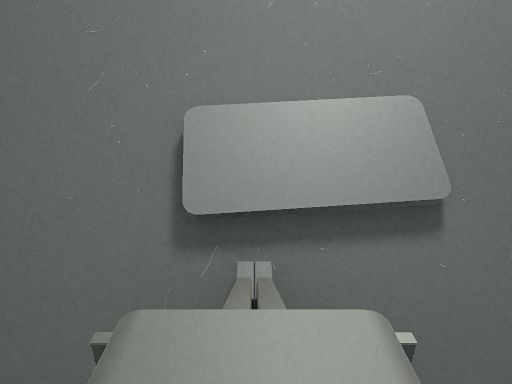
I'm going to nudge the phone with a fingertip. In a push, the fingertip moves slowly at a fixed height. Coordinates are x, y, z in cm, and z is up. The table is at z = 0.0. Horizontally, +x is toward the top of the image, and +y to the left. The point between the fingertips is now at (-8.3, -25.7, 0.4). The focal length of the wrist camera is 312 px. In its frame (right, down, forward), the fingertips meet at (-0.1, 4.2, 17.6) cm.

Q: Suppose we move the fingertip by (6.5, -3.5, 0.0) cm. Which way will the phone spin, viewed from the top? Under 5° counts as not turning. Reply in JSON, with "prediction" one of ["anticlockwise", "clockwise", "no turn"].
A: {"prediction": "no turn"}

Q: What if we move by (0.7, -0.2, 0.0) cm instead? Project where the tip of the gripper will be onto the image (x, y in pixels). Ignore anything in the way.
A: (256, 253)

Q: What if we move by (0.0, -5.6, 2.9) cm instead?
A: (370, 256)
